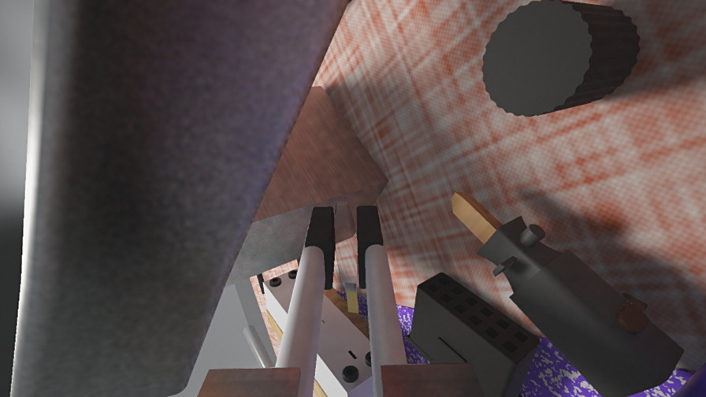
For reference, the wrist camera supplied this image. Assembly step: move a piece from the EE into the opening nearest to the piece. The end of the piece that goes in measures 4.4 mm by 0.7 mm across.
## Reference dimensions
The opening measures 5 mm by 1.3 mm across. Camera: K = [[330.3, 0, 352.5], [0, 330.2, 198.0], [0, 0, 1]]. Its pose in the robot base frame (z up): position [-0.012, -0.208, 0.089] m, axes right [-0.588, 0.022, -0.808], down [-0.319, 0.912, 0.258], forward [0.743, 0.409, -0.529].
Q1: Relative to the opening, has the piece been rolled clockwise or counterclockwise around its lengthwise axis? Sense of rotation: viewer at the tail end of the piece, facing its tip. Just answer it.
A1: Counterclockwise
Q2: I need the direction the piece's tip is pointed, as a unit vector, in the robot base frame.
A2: [-0.03, 1.00, -0.05]
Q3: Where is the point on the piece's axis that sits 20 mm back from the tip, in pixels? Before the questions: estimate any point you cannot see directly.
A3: (349, 272)
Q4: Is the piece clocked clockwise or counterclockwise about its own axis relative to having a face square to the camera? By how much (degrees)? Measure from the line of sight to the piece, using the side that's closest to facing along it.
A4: Can't tell exactly from this view: somewhere between 26.0° clockwise and 2.0° counterclockwise. A closer look or another angle would help.
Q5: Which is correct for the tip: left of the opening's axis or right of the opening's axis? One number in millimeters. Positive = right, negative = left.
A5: 1.1
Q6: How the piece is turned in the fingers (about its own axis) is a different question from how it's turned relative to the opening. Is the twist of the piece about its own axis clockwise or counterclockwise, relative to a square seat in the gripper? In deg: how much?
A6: Unclear from this view: probably between 22.0° clockwise and 7.0° counterclockwise. A closer look or another angle would help.
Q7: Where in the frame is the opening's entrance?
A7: (352, 354)
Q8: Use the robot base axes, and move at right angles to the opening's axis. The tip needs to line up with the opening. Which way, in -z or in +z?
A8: +z
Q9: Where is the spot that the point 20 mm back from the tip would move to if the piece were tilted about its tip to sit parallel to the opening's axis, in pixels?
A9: (352, 271)
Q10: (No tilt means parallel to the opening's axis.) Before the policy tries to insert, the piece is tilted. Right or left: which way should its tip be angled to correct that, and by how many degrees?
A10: Left, 3.6 degrees
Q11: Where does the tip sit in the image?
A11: (353, 311)
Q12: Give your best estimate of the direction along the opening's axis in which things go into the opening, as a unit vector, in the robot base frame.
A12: [0.00, 1.00, 0.00]
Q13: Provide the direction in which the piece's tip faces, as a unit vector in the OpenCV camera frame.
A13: [0.09, 0.91, 0.41]
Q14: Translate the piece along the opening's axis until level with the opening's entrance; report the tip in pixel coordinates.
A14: (354, 354)
